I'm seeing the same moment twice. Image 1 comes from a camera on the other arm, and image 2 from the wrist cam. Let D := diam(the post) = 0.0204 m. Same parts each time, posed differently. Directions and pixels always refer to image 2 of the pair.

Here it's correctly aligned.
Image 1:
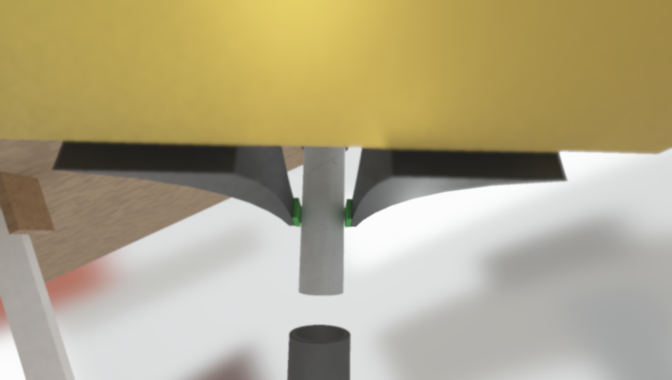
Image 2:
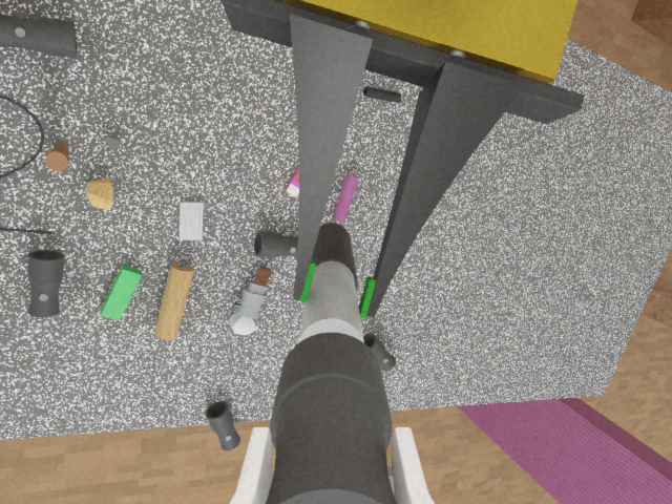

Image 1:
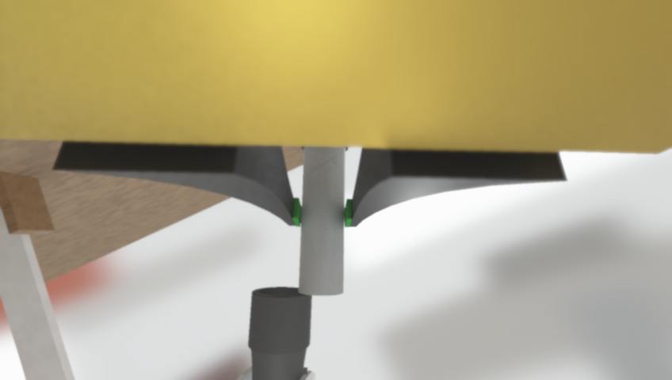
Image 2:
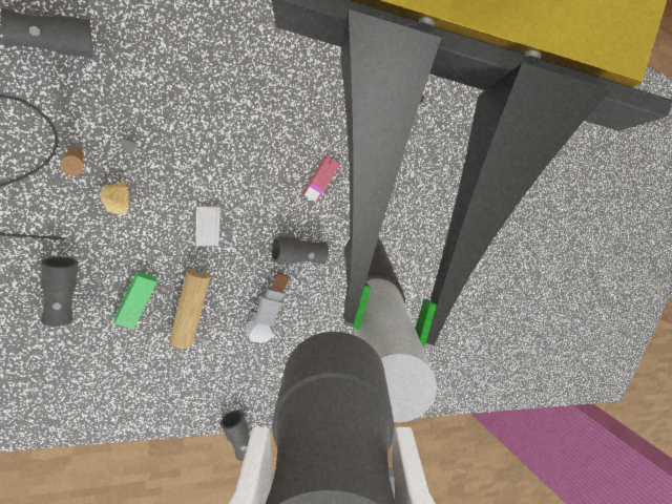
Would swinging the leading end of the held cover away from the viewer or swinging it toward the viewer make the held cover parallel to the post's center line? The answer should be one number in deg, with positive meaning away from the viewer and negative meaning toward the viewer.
0
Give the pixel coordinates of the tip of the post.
(398, 388)
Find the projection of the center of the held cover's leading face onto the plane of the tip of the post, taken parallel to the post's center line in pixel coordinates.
(334, 377)

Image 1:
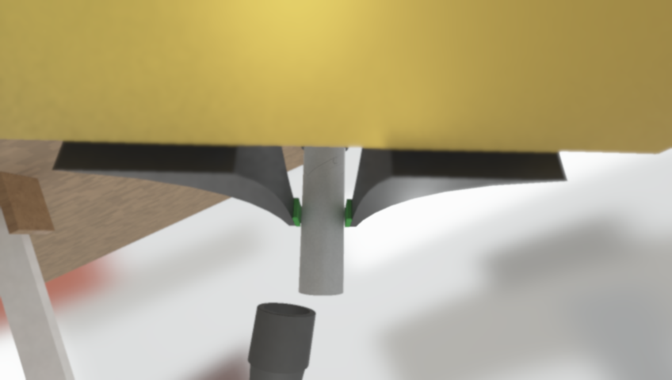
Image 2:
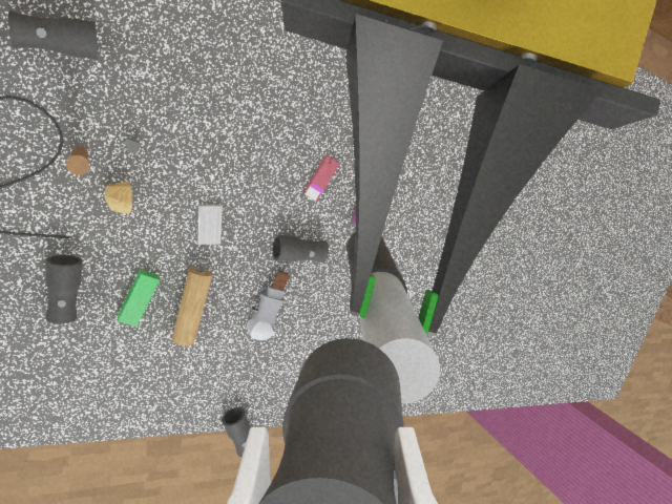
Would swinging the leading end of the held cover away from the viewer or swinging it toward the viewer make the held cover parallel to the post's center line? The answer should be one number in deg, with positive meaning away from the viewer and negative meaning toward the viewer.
-4
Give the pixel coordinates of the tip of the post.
(404, 371)
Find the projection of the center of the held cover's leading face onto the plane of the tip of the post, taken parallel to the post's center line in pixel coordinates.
(348, 370)

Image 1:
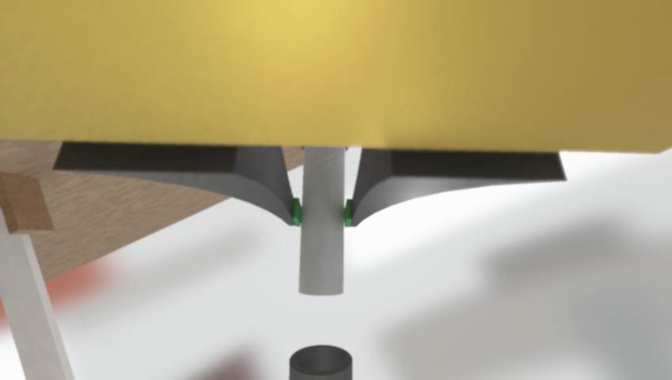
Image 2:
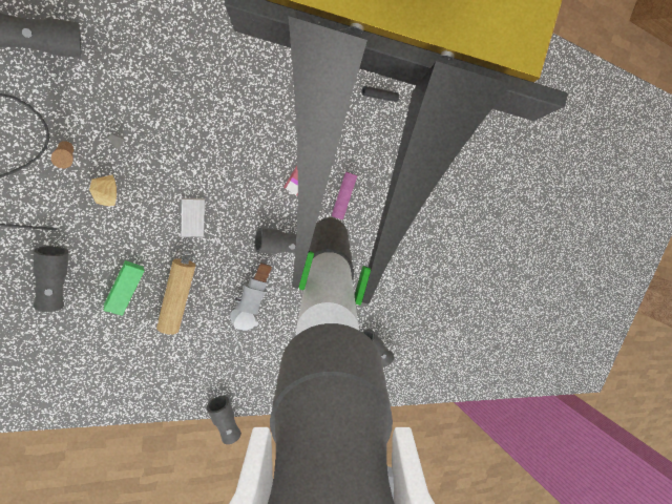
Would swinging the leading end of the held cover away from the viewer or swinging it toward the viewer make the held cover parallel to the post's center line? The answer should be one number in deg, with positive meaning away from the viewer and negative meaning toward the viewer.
+5
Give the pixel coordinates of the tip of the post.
(327, 332)
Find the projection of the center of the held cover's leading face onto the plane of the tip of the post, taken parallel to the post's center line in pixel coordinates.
(331, 327)

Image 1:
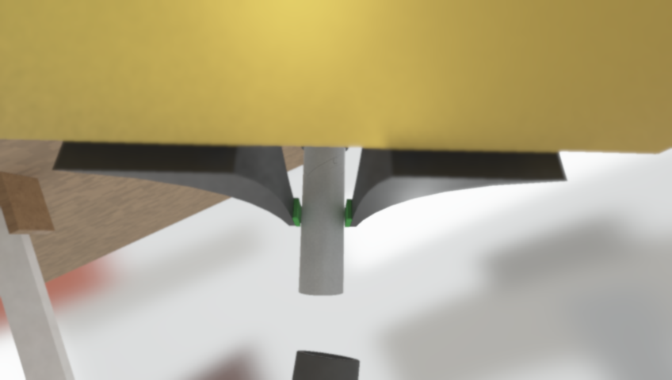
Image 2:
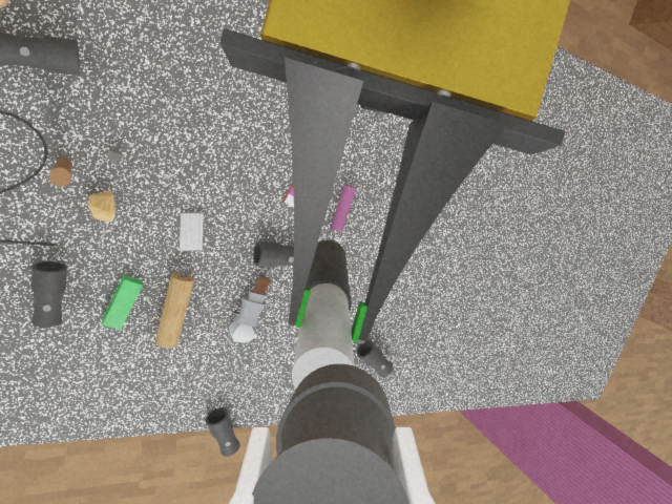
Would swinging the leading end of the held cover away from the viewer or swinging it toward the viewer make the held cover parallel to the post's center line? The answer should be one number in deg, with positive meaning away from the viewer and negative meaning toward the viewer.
-17
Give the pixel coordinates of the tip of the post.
(323, 376)
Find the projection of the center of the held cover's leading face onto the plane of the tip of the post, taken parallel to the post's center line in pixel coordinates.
(338, 369)
